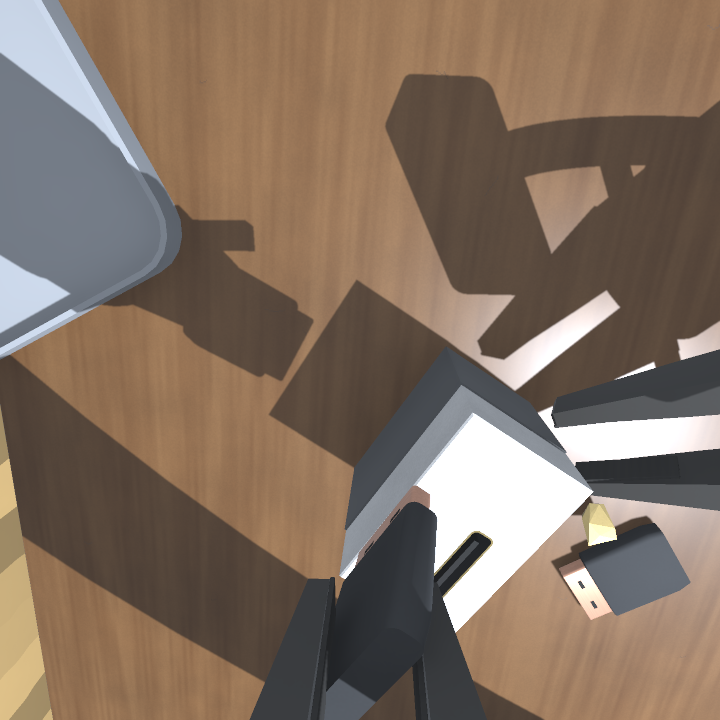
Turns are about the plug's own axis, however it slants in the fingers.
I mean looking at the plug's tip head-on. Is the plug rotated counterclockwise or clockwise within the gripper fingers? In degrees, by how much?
counterclockwise, 32°

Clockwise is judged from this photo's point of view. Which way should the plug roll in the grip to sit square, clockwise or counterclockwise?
counterclockwise

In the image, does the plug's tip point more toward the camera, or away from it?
away
